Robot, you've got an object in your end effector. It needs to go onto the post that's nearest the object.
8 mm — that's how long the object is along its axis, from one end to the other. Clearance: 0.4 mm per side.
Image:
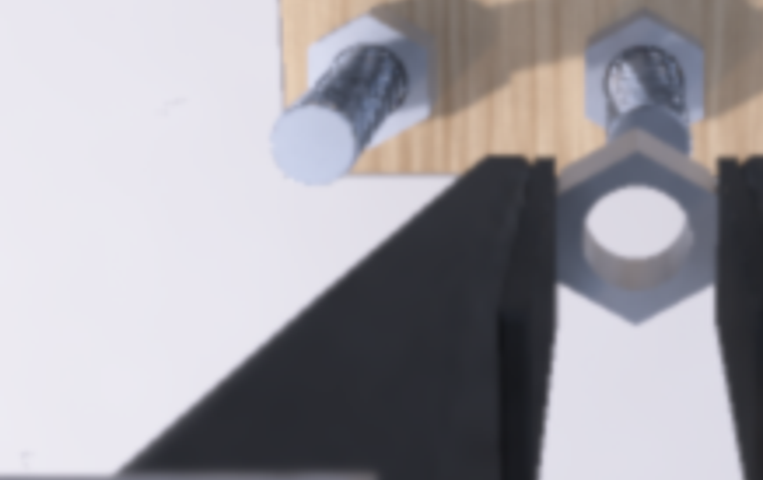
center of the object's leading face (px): (635, 209)
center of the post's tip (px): (649, 147)
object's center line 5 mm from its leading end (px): (636, 226)
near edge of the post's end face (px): (647, 105)
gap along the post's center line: 4.6 mm
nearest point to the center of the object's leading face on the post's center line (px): (650, 160)
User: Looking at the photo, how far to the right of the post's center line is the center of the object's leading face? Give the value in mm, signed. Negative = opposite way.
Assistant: -1.9
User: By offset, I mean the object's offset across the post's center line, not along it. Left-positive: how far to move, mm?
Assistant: -1.9 mm
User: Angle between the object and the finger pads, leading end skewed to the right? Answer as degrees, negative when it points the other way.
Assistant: 0
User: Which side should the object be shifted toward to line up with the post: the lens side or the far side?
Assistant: the lens side
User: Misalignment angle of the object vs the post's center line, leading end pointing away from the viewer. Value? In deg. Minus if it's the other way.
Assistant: 0
